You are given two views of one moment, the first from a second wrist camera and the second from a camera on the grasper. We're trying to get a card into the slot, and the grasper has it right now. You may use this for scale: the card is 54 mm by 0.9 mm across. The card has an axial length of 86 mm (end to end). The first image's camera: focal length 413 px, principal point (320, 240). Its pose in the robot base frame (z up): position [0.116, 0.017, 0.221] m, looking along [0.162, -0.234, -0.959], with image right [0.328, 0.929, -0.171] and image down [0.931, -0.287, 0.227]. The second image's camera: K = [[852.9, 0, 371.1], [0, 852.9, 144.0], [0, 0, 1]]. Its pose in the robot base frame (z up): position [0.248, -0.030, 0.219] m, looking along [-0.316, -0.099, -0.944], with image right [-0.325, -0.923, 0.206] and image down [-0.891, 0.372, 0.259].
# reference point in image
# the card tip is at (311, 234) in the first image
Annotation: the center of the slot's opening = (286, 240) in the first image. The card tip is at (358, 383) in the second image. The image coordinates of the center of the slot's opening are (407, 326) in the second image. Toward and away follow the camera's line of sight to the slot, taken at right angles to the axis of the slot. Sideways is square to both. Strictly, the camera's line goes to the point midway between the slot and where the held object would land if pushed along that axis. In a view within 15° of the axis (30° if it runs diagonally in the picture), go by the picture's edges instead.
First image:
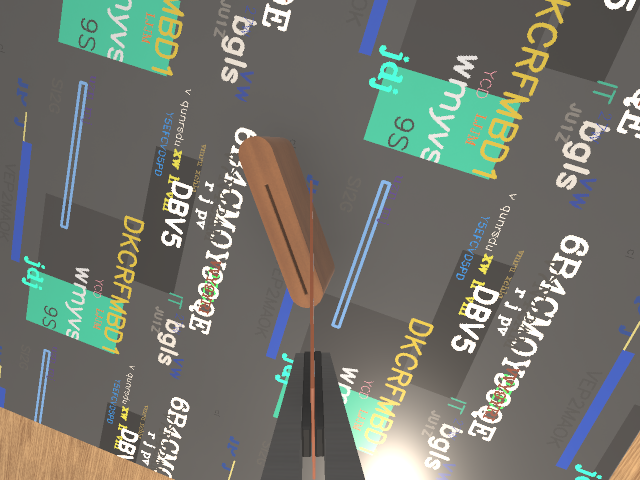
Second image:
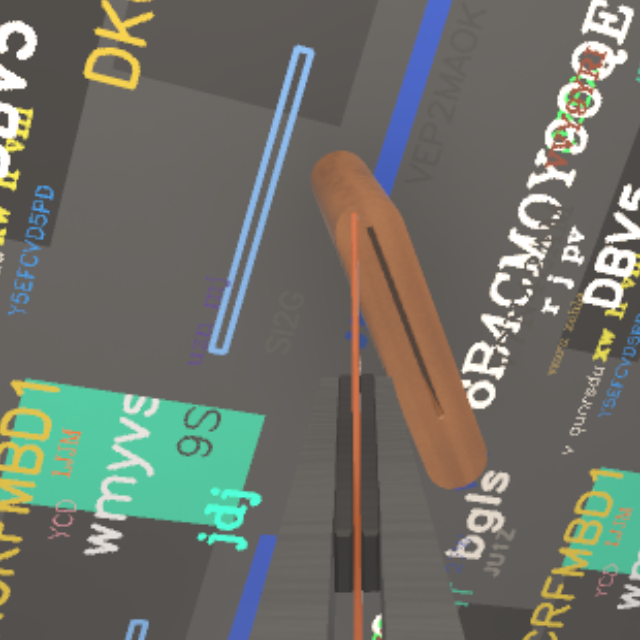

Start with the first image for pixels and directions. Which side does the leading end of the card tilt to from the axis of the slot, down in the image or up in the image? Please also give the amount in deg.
Up, 27 degrees

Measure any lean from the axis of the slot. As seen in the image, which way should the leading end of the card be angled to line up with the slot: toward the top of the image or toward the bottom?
bottom

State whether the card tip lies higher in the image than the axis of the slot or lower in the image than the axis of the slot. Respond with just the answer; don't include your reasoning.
Higher

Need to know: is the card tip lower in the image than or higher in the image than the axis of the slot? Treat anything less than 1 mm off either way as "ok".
Higher

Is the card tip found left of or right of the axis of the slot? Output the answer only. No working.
Right

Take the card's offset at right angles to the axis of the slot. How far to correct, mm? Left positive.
14.3 mm

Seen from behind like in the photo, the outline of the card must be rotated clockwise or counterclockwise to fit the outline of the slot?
counterclockwise

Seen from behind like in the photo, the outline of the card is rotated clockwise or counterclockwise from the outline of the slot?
clockwise

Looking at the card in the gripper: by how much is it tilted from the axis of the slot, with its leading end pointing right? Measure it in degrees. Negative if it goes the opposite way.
-10

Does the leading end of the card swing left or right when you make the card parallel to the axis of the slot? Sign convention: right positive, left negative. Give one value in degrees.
10
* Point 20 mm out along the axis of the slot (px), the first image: (274, 251)
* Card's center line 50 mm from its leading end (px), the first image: (312, 330)
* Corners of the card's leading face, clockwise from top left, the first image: (310, 183), (312, 183), (313, 276), (311, 276)
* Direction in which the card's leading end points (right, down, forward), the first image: [-0.02, -0.65, 0.76]
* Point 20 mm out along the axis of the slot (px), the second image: (429, 369)
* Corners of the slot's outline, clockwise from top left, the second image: (368, 232), (373, 230), (442, 413), (437, 415)
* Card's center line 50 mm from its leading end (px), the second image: (357, 403)
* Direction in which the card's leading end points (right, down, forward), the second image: [-0.01, 0.21, 0.98]
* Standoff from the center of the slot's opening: 12.3 mm
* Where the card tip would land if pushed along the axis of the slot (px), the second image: (348, 356)
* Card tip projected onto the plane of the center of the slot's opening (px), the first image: (317, 228)
